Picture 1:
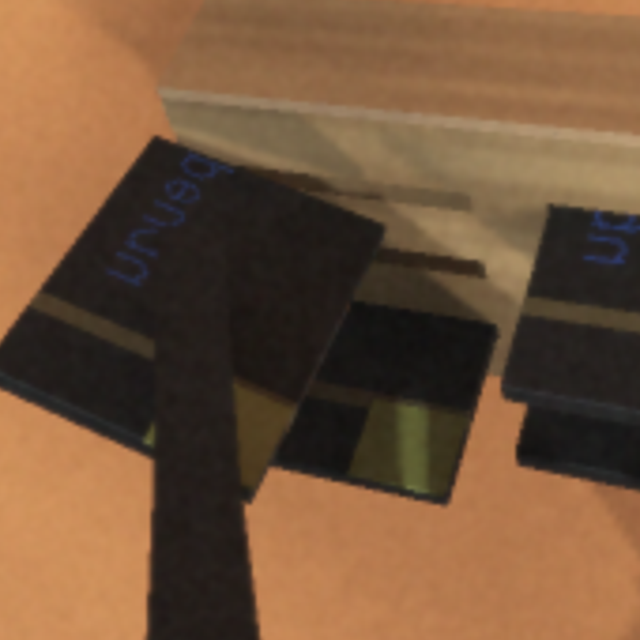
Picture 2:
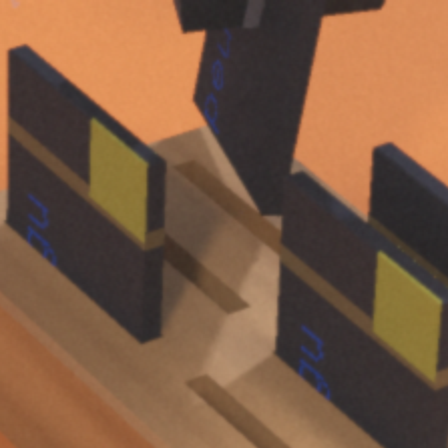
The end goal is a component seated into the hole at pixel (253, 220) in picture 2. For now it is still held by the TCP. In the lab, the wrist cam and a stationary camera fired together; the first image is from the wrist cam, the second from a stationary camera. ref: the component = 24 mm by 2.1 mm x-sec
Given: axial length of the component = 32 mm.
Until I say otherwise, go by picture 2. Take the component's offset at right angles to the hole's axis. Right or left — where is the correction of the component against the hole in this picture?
Right
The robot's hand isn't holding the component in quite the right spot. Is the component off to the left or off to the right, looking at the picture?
It's off to the left.
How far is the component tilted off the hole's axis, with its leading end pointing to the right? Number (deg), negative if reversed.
-8
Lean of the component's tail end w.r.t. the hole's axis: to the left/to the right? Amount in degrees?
Right, 8°
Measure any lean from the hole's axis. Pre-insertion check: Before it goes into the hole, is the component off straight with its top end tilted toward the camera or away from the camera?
Its top end is tilted 6° away from the camera.
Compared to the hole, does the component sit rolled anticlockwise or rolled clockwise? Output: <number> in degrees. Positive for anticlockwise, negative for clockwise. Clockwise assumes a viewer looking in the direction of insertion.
-18
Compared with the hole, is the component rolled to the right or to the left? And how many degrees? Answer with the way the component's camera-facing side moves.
Left, 18°
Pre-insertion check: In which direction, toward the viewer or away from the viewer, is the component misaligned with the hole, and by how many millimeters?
Away from the viewer, 6.7 mm
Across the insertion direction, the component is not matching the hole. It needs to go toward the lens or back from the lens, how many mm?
Toward the lens, 6.7 mm.
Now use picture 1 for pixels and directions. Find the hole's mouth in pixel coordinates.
(345, 187)
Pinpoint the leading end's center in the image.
(267, 185)
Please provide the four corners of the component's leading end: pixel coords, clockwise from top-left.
(155, 133), (387, 223), (383, 239), (153, 149)
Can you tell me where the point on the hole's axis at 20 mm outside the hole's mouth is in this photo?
(275, 359)
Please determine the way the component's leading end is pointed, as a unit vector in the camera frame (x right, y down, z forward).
[0.42, -0.52, 0.74]
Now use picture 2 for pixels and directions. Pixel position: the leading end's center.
(235, 158)
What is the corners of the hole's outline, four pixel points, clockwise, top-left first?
(172, 166), (194, 159), (336, 277), (314, 285)
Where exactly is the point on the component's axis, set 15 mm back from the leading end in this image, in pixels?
(263, 18)
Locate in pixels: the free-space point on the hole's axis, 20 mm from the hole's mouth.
(261, 40)
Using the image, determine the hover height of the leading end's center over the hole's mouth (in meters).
0.0028 m
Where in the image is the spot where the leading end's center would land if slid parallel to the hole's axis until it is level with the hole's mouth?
(234, 182)
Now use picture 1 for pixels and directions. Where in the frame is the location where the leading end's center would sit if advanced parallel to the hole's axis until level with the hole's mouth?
(277, 163)
